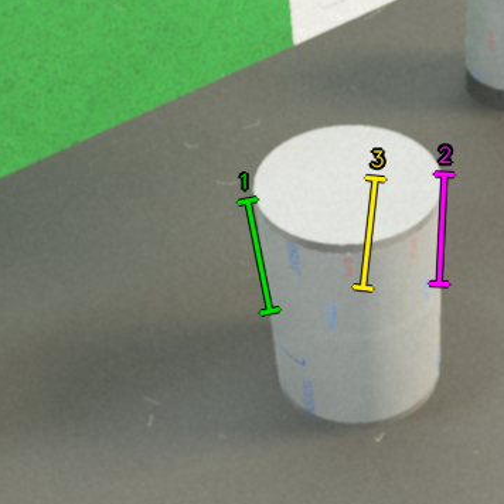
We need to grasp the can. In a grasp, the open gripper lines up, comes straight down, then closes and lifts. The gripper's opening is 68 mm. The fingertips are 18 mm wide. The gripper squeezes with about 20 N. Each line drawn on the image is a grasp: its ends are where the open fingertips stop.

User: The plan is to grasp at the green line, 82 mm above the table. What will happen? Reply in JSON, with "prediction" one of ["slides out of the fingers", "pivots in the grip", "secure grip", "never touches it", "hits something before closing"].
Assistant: {"prediction": "slides out of the fingers"}
